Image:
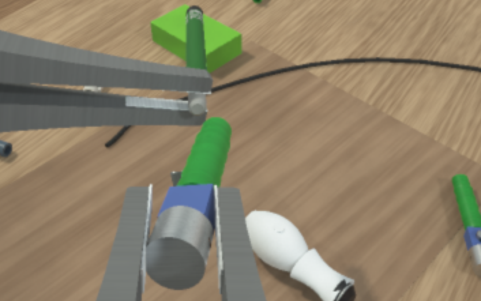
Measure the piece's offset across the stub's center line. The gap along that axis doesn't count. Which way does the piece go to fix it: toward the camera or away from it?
Toward the camera, 5 mm.
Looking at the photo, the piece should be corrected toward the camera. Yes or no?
Yes
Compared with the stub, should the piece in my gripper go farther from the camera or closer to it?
It should go closer to the camera.
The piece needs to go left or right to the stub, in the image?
Left
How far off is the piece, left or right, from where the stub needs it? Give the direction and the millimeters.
7 mm right
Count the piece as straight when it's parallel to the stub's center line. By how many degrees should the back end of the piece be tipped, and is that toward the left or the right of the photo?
11°, toward the right.
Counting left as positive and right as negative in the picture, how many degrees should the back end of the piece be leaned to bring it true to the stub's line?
-11°
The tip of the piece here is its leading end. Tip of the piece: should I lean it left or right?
Left.
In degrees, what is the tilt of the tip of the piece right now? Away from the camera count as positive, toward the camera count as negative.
+5°
